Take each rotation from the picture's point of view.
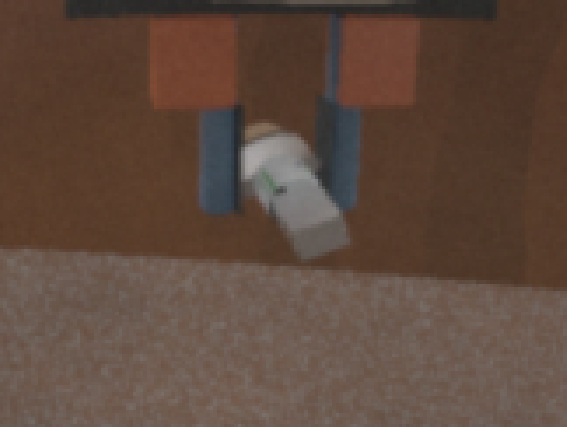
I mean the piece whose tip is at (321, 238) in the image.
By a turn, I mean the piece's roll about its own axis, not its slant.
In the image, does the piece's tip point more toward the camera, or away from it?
Toward
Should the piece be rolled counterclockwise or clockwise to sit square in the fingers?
Clockwise
